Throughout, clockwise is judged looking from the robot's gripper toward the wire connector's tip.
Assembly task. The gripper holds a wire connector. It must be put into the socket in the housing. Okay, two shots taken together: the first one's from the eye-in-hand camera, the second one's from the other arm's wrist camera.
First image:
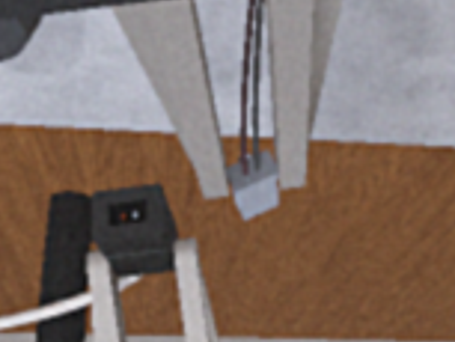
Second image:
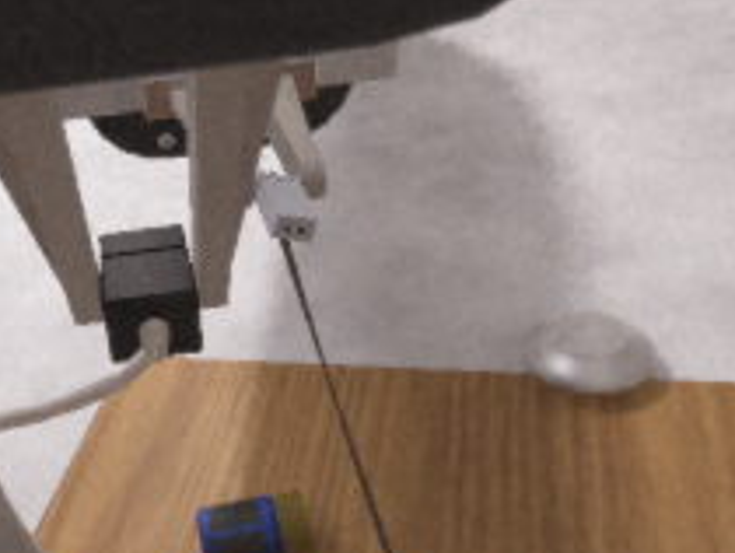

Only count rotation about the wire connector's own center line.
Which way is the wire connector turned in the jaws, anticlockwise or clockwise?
anticlockwise
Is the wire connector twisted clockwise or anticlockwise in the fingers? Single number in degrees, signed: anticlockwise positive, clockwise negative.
18
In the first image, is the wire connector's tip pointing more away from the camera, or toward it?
away
